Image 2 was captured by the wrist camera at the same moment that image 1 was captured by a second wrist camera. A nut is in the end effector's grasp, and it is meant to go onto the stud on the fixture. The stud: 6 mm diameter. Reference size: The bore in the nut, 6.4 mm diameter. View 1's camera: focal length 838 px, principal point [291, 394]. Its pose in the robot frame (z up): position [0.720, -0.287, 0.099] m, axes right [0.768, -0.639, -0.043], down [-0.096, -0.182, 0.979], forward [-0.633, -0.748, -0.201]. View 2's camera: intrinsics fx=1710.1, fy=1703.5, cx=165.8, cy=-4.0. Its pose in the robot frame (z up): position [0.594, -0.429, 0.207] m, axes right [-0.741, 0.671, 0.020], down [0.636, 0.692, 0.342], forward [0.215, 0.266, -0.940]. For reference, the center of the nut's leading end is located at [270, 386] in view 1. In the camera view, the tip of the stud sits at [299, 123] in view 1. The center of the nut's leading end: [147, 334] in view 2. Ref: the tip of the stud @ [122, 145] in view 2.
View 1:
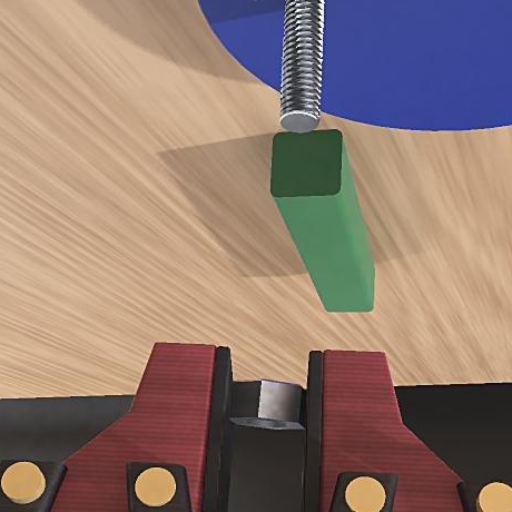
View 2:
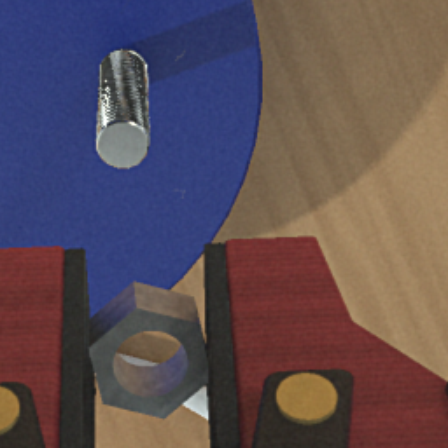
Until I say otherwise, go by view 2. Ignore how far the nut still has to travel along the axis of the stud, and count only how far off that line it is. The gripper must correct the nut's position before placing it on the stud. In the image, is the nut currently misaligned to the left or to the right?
To the right
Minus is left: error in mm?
2.3 mm
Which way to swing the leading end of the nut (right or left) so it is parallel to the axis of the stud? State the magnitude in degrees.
Right, 3°
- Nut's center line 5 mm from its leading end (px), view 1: [266, 422]
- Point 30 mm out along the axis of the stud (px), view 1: [290, 322]
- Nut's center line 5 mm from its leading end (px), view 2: [150, 363]
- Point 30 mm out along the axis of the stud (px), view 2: [121, 281]
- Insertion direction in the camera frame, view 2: [-0.02, -0.34, 0.94]
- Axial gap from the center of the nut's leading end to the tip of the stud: 39.1 mm
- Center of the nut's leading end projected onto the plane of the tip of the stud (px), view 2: [143, 146]
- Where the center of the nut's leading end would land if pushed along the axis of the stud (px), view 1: [283, 121]
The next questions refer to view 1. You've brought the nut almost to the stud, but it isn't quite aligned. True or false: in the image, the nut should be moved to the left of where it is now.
False
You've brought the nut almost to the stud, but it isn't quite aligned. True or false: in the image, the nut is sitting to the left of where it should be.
True
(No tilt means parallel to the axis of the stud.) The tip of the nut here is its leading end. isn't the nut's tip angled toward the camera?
yes
